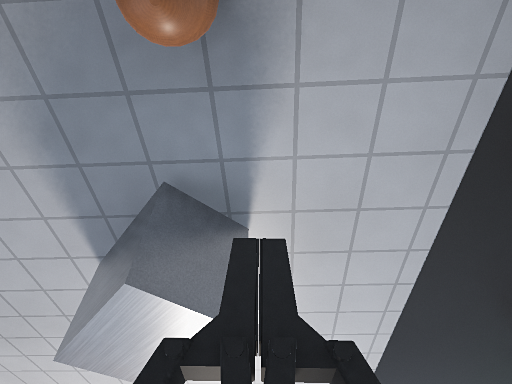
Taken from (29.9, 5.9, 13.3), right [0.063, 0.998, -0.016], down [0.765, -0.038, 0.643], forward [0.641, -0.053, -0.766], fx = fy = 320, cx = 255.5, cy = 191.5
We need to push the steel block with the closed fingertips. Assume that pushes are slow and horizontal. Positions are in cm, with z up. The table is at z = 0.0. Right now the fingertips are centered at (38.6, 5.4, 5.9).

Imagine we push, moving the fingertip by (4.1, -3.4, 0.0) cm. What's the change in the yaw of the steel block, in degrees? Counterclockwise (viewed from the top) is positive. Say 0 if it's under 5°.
0

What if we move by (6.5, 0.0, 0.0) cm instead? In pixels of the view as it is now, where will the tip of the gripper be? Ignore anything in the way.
(266, 334)

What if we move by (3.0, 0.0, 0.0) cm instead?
(263, 294)
